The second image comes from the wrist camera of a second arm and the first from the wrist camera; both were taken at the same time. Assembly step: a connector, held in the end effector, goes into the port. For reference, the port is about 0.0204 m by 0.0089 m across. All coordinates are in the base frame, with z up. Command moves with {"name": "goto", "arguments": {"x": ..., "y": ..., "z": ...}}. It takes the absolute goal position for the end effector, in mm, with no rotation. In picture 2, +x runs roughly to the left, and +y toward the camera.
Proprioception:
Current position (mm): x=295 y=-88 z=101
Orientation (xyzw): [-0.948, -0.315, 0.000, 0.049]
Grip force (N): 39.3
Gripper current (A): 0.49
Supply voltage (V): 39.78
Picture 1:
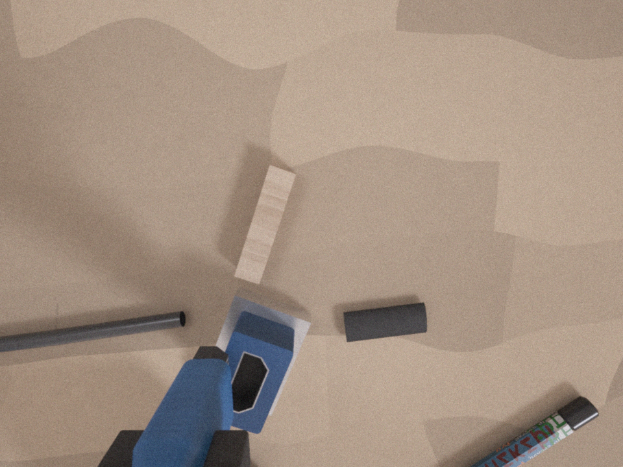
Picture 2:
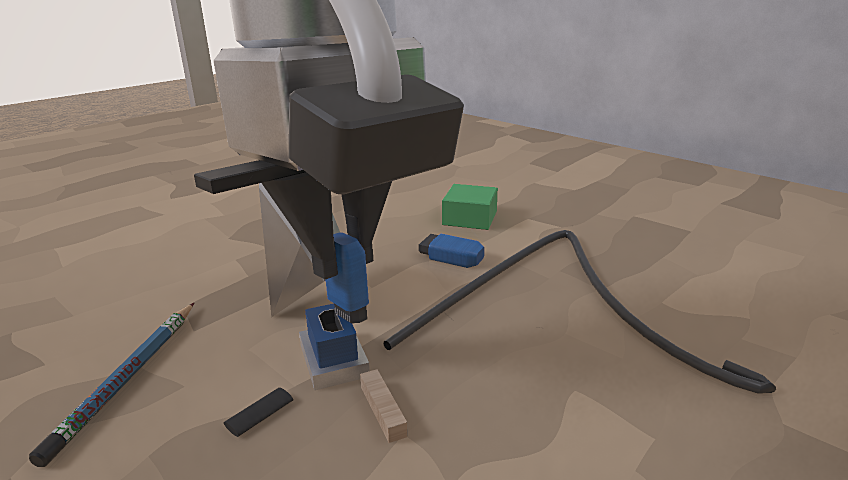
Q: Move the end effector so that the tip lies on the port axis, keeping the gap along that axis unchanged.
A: {"name": "goto", "arguments": {"x": 305, "y": -87, "z": 101}}
